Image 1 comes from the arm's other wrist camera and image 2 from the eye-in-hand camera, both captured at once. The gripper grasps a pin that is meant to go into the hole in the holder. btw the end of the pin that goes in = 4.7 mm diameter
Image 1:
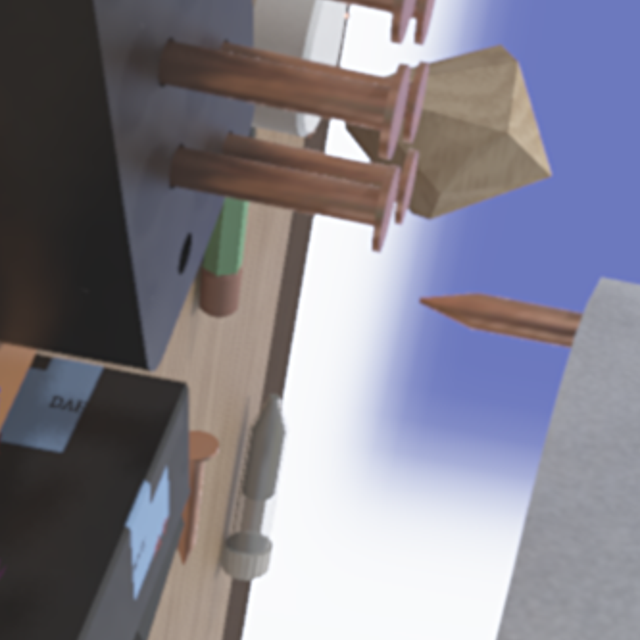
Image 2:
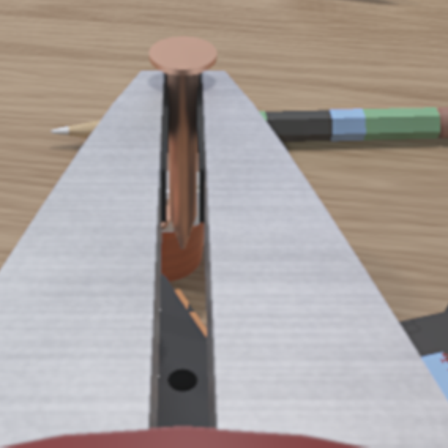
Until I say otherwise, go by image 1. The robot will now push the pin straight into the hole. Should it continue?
Yes. It's lined up and straight, so slide it straight in.
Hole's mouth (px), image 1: (185, 253)
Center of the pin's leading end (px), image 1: (419, 300)
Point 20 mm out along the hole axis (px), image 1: (346, 285)
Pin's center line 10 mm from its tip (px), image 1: (497, 315)
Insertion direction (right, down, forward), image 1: [-0.97, -0.21, -0.09]
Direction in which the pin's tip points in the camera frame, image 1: [-0.98, -0.20, -0.09]
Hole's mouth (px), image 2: (182, 380)
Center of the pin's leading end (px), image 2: (182, 248)
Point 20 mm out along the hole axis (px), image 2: (183, 291)
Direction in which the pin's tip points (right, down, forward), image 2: [0.00, 0.91, 0.42]
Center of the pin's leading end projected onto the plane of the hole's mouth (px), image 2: (182, 380)
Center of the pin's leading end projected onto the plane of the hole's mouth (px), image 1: (185, 253)

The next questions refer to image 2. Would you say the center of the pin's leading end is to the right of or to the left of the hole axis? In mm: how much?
0.1 mm left
